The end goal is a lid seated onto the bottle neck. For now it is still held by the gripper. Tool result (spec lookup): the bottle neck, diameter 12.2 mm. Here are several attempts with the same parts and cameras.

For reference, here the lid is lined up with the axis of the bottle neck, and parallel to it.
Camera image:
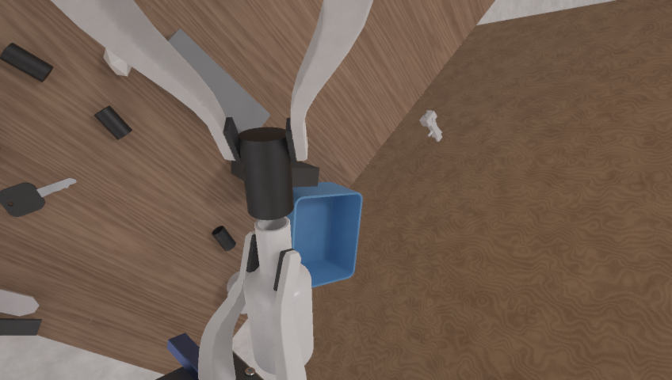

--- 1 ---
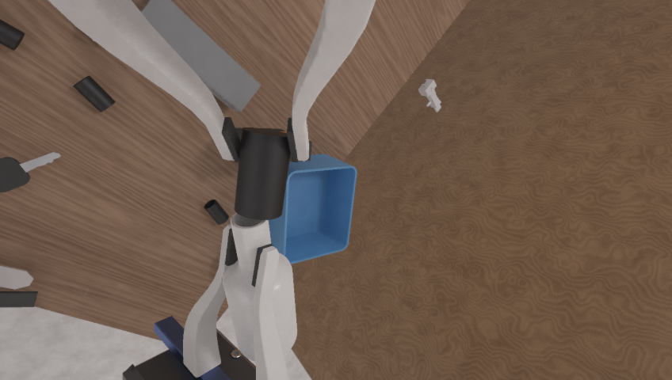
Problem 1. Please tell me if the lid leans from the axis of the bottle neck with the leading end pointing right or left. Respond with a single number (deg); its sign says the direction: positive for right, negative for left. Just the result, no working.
-14
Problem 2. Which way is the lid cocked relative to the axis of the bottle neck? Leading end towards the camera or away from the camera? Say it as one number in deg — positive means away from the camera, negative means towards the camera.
-14
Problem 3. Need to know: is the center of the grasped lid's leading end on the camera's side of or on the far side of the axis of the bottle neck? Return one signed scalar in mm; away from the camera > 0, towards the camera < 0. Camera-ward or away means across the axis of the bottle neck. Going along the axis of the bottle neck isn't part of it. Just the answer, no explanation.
-1.1
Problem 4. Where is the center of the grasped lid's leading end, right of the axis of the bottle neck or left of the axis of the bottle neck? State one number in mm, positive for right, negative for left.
3.2
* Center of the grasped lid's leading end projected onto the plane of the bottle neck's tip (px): (259, 218)
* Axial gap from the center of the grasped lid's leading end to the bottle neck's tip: 2.7 mm

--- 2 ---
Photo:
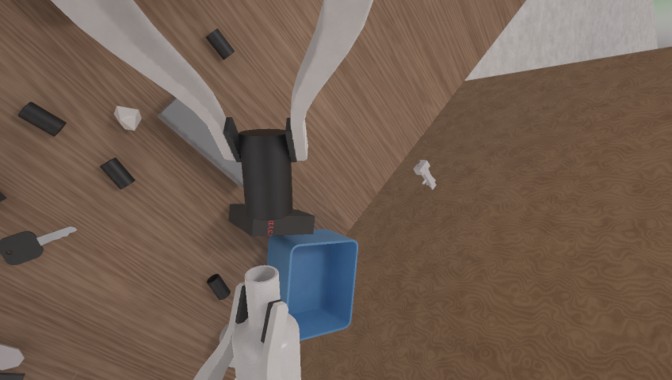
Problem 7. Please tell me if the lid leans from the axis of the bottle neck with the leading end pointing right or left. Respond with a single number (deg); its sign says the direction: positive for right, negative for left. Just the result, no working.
0
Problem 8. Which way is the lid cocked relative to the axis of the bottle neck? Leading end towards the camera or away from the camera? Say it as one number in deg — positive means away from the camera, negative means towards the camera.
0
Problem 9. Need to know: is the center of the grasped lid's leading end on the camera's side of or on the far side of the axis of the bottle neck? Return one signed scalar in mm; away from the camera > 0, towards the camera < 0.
-3.2
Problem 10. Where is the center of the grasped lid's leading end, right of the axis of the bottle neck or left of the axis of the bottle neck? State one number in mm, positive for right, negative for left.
4.2
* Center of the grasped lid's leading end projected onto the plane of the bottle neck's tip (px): (273, 277)
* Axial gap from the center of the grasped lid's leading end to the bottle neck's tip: 25.4 mm

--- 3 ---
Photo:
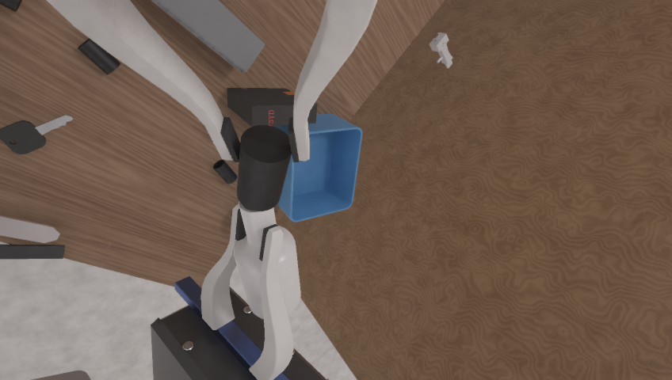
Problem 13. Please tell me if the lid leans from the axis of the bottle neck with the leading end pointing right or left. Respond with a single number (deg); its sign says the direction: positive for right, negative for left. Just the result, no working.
-11
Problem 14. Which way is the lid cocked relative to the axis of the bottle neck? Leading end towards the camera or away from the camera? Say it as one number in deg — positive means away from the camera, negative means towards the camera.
16
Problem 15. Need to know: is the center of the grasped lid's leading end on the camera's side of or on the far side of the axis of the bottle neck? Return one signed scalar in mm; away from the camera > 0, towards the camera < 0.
-0.6
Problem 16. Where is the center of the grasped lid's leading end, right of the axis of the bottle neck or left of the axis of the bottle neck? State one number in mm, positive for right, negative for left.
1.7
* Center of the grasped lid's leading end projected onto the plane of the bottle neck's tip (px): (260, 201)
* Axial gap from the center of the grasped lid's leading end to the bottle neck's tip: 3.8 mm

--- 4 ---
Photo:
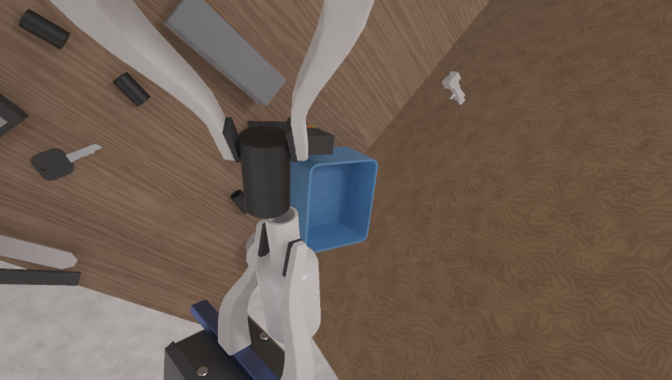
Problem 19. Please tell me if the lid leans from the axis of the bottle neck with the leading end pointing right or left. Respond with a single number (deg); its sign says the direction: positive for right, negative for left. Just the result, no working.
-4
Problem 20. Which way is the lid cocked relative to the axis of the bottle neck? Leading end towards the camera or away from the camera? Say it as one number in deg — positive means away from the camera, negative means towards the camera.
2
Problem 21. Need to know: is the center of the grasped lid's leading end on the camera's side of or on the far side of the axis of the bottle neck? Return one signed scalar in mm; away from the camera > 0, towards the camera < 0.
-2.2
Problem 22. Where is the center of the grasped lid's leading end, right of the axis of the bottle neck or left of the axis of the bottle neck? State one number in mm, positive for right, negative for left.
-4.2
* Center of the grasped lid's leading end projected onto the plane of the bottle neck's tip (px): (270, 219)
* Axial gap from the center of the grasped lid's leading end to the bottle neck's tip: 6.6 mm

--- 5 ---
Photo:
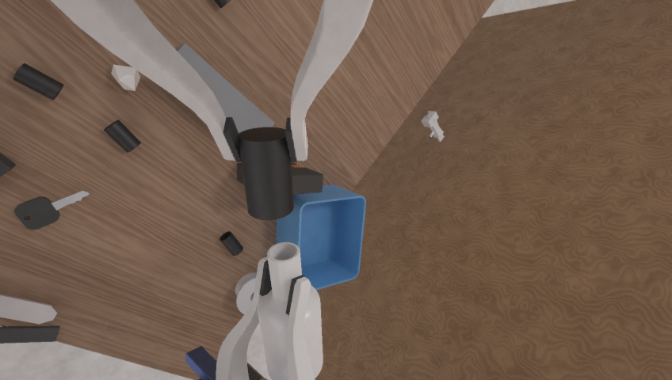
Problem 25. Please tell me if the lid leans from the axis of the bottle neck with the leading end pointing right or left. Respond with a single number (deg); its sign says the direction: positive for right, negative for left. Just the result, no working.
-1
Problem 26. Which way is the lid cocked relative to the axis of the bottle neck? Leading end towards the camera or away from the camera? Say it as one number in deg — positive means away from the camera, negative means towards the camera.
-1
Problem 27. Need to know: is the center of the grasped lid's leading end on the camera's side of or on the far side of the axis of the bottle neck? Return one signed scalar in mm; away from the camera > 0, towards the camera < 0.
-1.4
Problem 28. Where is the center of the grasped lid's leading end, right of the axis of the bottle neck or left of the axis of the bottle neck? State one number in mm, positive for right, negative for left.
-2.7
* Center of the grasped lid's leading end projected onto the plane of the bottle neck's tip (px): (276, 254)
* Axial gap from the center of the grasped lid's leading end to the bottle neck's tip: 19.7 mm

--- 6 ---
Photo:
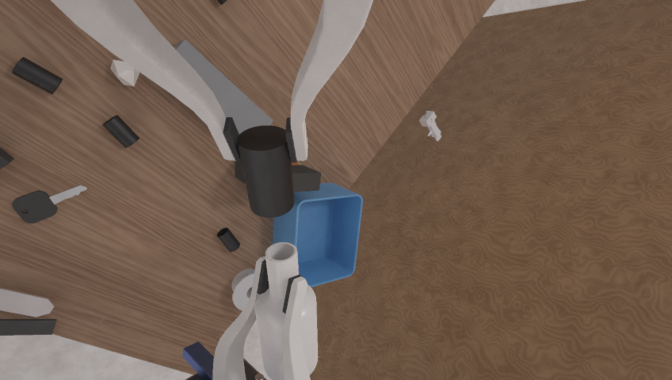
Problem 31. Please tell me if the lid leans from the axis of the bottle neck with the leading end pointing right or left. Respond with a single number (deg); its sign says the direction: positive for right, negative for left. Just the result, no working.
2
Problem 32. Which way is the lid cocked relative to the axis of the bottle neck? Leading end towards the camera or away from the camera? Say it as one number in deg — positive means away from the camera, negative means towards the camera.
10
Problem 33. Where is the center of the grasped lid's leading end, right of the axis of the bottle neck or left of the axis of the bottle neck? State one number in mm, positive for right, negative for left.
-1.5
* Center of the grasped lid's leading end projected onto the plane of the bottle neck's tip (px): (277, 251)
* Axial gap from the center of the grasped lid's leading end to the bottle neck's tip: 21.4 mm
